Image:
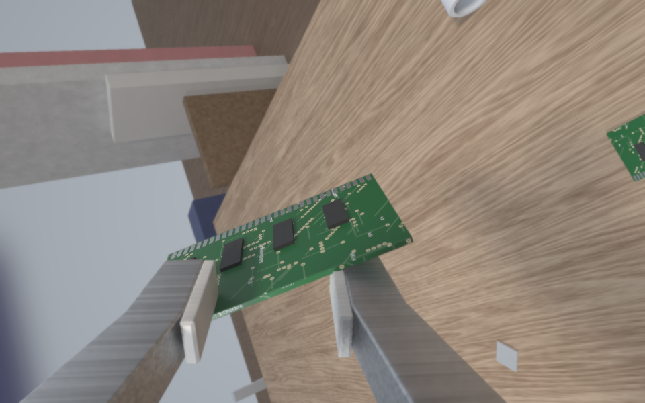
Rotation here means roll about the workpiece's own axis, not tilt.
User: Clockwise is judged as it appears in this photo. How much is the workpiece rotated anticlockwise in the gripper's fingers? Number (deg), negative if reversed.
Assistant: 22

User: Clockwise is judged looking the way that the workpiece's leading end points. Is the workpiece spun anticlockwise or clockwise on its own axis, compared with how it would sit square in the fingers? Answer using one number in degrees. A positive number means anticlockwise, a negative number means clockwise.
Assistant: 22
